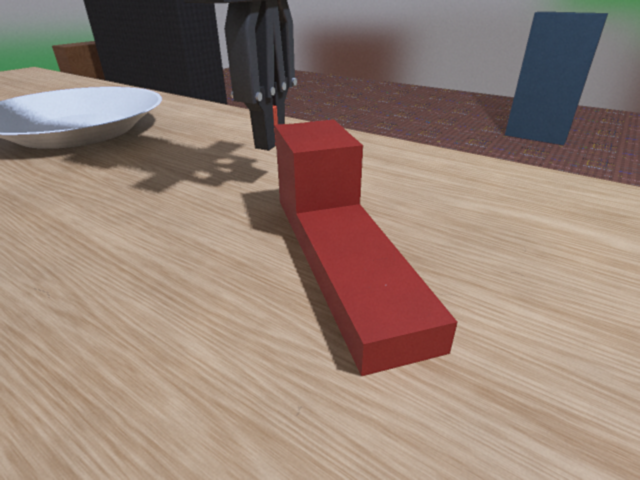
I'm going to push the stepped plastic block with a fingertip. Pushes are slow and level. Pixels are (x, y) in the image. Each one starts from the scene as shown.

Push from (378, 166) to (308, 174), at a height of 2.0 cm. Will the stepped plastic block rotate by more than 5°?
Yes

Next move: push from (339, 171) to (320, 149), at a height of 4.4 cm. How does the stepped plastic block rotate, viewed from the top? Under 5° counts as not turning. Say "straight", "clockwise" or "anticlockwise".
straight

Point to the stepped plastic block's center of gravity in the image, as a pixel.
(331, 210)

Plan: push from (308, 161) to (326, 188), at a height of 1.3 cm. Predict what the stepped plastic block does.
It slides along with almost no turn.
